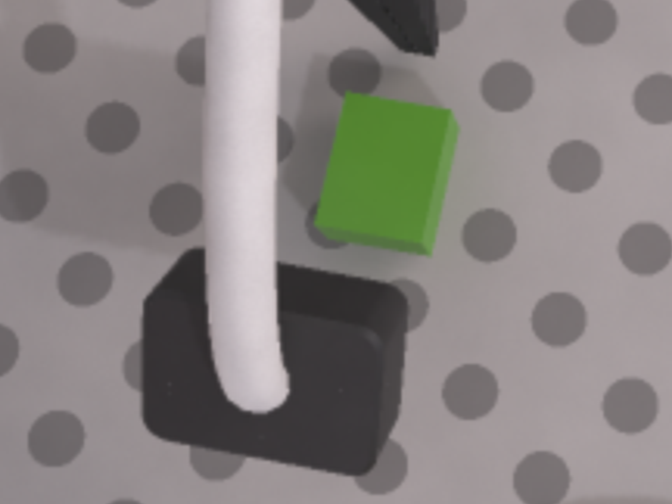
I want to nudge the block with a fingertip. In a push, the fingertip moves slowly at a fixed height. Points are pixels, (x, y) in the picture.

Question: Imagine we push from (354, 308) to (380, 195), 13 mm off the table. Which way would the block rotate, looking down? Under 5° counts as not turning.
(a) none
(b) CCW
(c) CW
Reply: a
